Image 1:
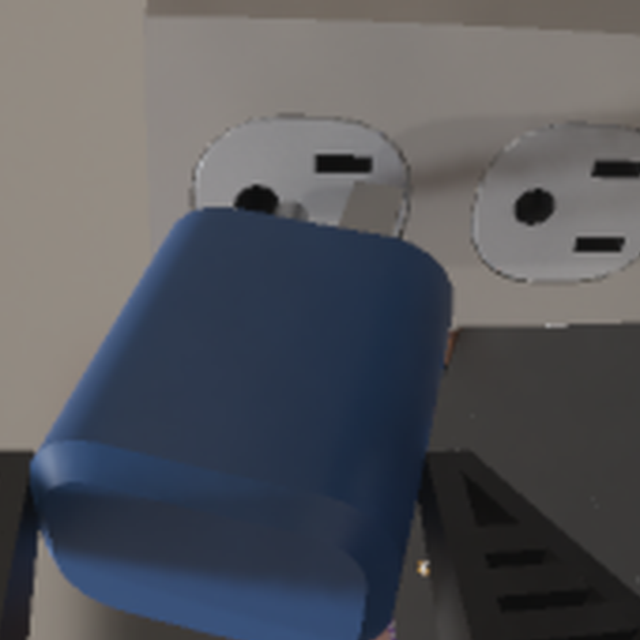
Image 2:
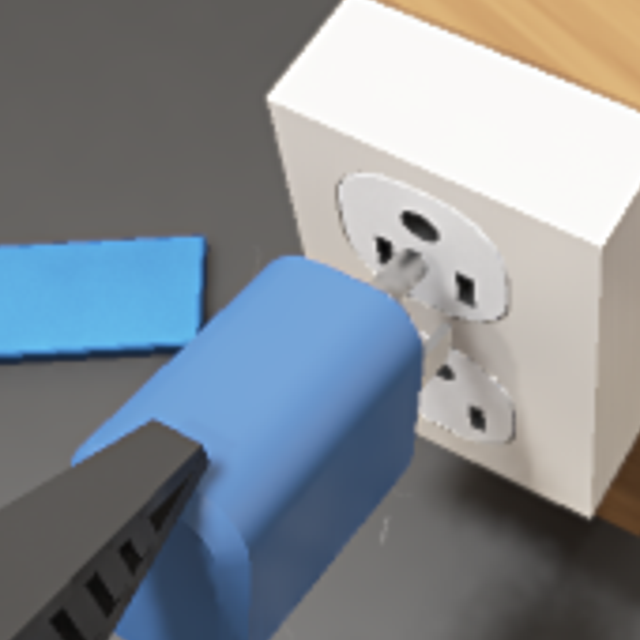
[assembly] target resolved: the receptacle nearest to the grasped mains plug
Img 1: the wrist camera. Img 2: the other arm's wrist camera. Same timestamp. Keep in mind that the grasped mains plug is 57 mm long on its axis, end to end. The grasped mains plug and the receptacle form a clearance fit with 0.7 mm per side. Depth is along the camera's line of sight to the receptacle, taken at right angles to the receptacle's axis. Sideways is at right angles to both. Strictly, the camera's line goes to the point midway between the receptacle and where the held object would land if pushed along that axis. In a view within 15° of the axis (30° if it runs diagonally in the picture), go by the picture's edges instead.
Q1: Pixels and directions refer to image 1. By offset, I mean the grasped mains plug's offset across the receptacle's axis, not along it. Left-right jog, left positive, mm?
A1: 4.3 mm
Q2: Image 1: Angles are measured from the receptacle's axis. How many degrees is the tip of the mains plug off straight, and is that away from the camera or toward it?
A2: 3°, away from the camera
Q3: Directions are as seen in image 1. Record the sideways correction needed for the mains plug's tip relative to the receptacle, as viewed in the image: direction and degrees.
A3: Left, 17°
